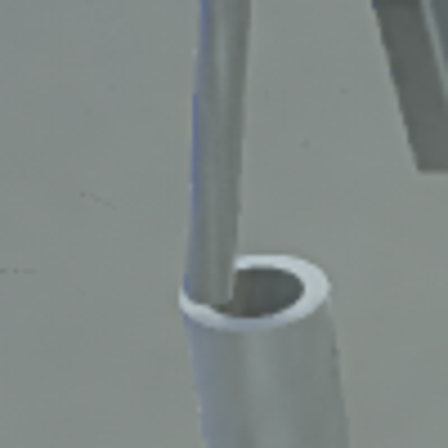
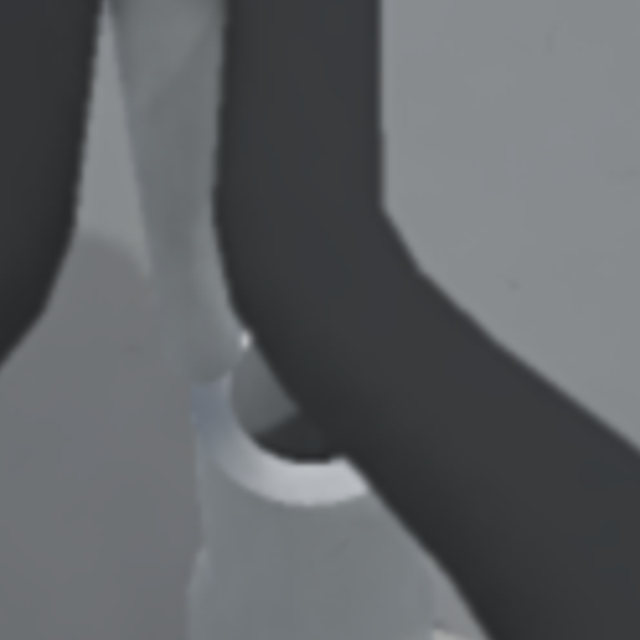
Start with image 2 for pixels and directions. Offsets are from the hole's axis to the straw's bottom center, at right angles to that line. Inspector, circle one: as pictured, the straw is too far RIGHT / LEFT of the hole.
Left
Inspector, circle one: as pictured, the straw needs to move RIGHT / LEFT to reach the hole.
Right
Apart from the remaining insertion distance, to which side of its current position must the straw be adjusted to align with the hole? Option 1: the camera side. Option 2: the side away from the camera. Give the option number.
1
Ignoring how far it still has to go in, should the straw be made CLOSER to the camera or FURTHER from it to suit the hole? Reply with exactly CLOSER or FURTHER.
CLOSER
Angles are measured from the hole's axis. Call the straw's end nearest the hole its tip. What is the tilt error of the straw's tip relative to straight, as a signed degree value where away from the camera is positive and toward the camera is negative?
+11°
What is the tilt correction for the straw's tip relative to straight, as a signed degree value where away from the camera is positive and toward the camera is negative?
-11°
